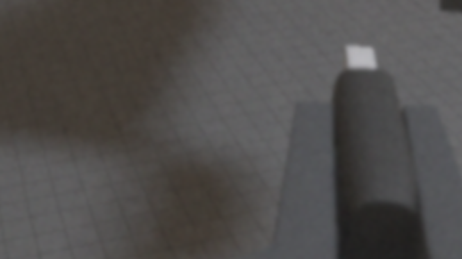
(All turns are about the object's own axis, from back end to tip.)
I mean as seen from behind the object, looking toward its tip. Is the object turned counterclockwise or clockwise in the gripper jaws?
Clockwise
